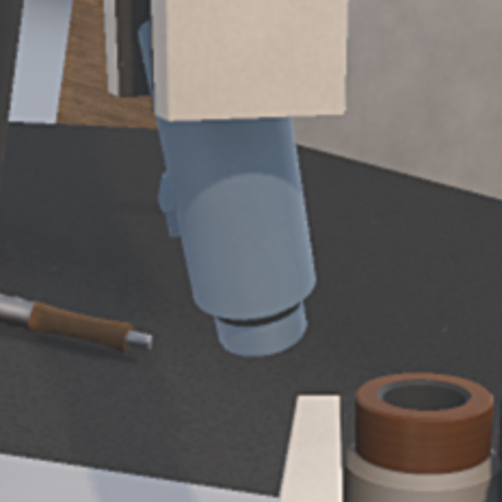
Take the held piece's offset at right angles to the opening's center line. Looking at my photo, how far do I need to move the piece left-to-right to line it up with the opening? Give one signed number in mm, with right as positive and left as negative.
+22 mm
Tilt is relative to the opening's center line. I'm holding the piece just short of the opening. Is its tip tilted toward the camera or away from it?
Away from the camera.
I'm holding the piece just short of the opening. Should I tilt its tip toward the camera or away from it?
Toward the camera.
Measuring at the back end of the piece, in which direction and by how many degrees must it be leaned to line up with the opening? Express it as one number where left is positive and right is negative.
-7°
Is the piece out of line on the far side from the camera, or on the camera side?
On the camera side, 9 mm.
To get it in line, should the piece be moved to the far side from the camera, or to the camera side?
To the far side from the camera, 9 mm.
